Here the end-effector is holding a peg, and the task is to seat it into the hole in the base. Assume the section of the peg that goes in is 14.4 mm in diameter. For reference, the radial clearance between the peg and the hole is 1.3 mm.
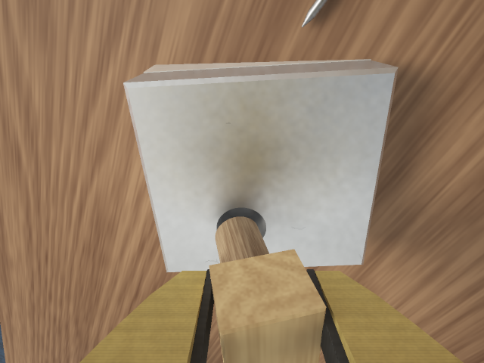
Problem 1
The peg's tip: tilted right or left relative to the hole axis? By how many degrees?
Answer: left, 12 deg
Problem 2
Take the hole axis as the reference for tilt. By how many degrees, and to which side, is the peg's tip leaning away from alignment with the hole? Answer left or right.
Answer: 12 degrees, left
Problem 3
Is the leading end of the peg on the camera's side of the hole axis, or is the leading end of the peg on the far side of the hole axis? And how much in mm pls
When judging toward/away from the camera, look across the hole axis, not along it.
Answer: camera's side, 1 mm
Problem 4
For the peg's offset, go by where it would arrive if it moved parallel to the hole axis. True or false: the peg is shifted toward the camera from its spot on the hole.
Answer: True
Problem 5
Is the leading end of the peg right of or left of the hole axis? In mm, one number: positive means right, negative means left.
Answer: -1
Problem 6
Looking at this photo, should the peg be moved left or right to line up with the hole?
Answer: It should be moved right.
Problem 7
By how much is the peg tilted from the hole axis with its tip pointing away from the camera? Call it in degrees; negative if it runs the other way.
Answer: -1
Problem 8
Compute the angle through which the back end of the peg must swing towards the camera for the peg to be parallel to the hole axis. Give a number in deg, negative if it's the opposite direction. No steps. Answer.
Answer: +1
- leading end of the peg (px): (237, 235)
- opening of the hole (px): (241, 228)
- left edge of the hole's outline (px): (216, 228)
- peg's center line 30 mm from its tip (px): (262, 313)
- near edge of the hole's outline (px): (241, 207)
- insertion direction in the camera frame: [0.00, -0.46, 0.89]
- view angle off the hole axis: 37 deg
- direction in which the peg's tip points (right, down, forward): [-0.21, -0.46, 0.86]
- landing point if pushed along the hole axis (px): (237, 226)
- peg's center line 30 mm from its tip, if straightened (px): (235, 314)
